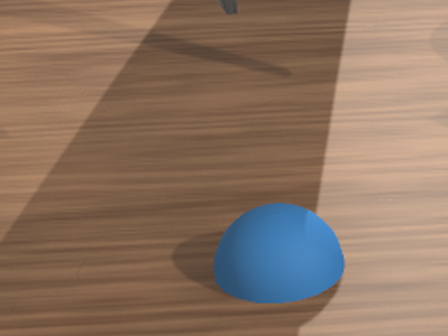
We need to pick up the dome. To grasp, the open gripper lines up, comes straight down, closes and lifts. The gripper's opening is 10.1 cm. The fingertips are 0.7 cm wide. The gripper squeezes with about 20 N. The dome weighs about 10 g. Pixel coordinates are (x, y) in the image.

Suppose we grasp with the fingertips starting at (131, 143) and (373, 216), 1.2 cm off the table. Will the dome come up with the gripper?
No.
